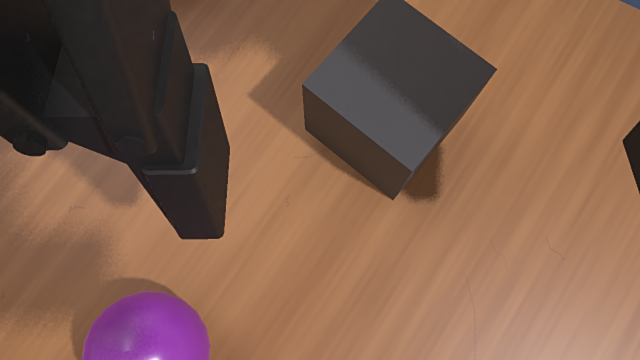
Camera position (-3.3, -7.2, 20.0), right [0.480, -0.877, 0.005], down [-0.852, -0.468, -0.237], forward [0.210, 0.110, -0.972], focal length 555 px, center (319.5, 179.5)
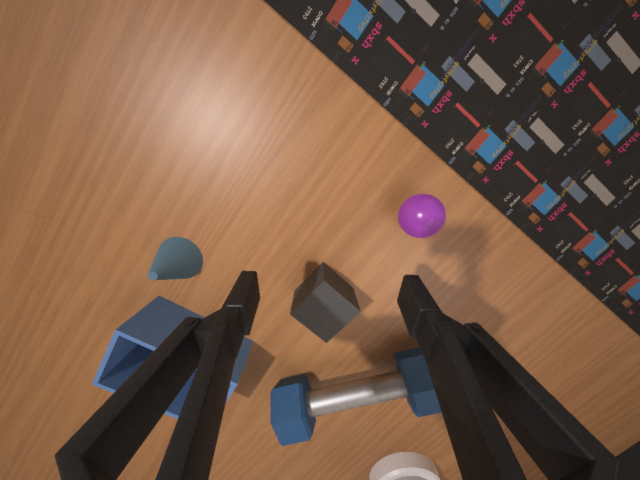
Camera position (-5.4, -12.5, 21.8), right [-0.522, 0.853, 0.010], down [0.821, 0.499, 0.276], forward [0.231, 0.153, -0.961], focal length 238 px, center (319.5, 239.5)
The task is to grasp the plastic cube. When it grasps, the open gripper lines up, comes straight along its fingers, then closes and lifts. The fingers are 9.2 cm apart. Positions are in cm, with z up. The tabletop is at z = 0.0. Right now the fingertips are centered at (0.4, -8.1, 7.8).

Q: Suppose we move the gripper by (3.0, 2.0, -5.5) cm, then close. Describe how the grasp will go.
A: It's held firmly, and lifts cleanly.

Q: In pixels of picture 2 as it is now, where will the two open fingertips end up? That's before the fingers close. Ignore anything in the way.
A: (277, 293) and (377, 295)

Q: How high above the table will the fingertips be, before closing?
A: 2.2 cm
